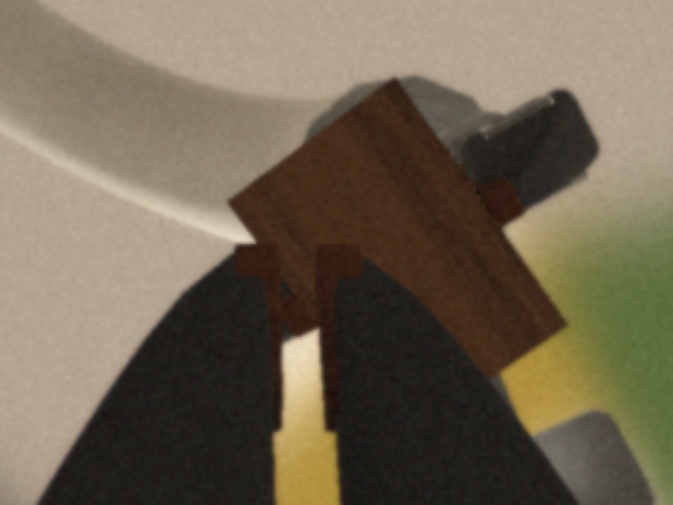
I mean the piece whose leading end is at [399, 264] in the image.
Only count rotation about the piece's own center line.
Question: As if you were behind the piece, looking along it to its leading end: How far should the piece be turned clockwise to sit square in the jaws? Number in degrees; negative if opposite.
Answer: -7
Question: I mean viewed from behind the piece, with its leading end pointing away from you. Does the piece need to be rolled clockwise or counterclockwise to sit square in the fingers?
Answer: Counterclockwise
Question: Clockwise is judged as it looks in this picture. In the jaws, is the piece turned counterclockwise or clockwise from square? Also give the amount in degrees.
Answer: 7 degrees counterclockwise
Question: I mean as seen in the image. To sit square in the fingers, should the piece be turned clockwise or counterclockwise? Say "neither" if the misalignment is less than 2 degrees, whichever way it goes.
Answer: Clockwise
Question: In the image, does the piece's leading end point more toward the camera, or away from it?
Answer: Toward
